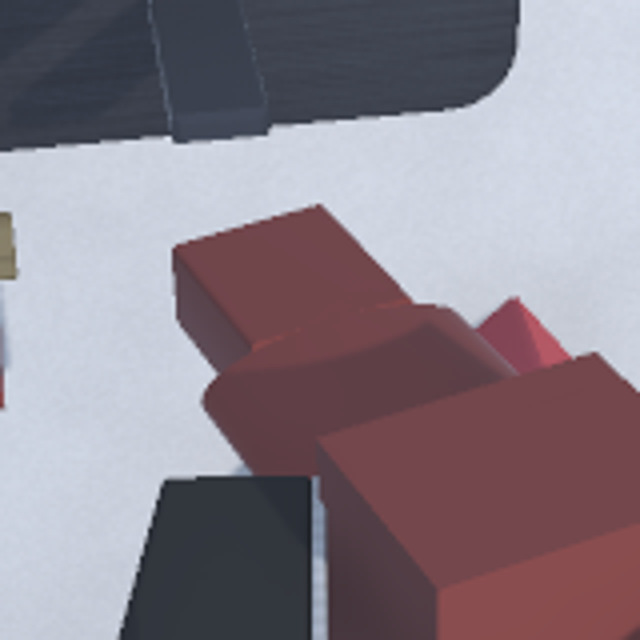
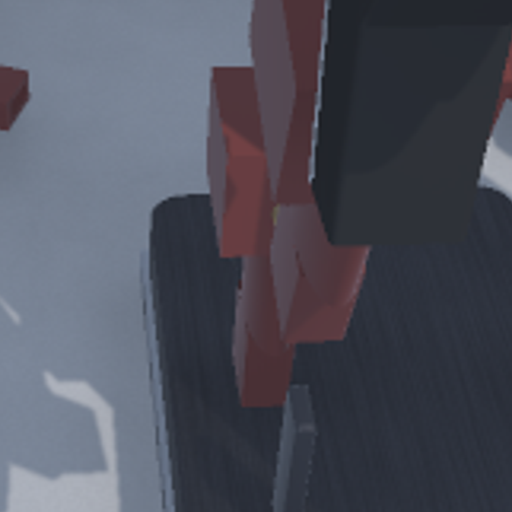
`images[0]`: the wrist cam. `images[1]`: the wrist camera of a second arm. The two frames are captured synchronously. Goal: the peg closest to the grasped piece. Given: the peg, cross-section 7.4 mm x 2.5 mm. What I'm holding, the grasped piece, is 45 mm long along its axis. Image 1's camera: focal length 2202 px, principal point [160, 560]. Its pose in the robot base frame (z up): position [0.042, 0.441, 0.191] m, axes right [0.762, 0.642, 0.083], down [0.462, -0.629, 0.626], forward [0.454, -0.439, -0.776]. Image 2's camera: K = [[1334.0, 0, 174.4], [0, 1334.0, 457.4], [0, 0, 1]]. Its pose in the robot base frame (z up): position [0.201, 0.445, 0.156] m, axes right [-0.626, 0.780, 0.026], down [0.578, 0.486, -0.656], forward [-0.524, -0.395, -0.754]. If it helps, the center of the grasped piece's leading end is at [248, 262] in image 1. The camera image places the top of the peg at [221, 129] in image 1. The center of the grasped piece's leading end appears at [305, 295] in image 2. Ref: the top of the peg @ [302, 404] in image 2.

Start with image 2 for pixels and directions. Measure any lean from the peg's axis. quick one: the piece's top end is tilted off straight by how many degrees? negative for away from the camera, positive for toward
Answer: +17°
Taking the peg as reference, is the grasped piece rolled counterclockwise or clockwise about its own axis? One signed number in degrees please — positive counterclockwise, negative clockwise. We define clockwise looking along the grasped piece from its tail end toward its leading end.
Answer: +1
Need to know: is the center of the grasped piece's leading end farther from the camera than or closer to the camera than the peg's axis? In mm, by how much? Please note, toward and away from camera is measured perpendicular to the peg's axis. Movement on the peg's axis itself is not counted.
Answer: 0.4 mm closer
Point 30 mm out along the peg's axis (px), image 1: [269, 348]
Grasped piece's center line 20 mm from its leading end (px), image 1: [377, 412]
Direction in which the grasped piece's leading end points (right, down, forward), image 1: [-0.38, -0.57, 0.73]
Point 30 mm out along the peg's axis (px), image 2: [331, 199]
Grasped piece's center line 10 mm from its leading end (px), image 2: [319, 244]
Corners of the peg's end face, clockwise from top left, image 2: [291, 384], [304, 384], [312, 424], [299, 425]
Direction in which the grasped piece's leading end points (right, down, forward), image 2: [-0.05, 0.40, 0.91]
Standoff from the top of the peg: 17.2 mm
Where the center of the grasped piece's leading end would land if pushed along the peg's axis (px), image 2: [291, 405]
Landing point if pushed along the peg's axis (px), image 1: [223, 144]
